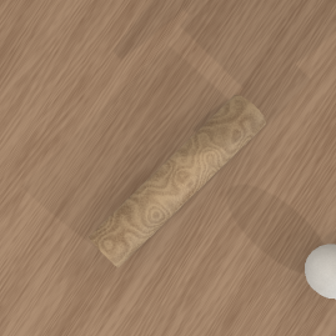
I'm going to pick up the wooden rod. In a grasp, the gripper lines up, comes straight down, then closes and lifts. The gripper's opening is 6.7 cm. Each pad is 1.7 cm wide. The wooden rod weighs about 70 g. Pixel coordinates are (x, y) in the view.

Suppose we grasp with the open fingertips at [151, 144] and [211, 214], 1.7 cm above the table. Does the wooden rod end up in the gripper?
Yes
